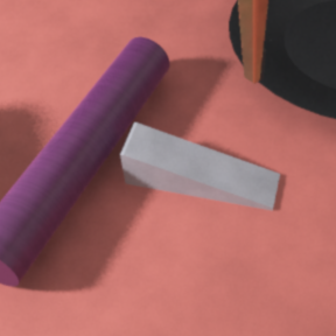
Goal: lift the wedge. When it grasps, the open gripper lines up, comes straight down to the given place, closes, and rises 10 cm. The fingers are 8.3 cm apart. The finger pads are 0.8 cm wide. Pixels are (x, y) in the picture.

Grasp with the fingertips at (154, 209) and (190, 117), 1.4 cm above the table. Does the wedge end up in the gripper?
Yes
